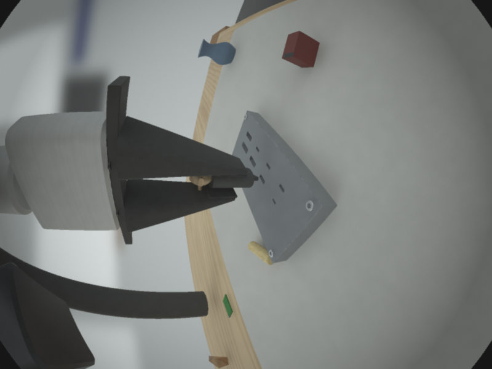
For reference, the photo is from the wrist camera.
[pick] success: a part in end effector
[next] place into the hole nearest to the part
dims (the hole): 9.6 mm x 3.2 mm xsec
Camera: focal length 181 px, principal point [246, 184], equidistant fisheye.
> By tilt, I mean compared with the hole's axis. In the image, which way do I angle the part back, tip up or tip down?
Tip down
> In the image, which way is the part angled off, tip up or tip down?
Tip up
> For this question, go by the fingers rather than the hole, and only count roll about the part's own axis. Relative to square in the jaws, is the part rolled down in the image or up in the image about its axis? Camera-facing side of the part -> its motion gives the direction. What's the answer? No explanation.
Up
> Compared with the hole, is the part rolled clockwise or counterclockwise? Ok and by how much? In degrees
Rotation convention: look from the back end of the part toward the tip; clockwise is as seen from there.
Can't tell exactly from this view: probably between 15.0 degrees counterclockwise and 52.0 degrees counterclockwise. A closer look or another angle would help.
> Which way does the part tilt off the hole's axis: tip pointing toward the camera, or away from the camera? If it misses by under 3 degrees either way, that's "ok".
ok
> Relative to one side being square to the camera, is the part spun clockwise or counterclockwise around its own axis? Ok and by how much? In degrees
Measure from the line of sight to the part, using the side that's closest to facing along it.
Hard to tell from this view: probably between 43.0 degrees clockwise and 6.0 degrees clockwise. A closer look or another angle would help.
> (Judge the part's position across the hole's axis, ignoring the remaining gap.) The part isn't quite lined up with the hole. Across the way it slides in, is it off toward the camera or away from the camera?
toward
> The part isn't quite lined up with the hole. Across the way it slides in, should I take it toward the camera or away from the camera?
away
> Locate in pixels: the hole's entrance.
[262, 179]
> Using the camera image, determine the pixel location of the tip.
[255, 177]
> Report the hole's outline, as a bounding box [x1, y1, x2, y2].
[259, 173, 265, 184]
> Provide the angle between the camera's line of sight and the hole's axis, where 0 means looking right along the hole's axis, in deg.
60.0 degrees
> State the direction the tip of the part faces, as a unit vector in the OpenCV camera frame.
[0.92, 0.00, 0.40]
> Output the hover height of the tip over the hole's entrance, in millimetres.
6.8 mm
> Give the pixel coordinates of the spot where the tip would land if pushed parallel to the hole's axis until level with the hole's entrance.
[263, 178]
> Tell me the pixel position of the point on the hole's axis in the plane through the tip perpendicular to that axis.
[254, 178]
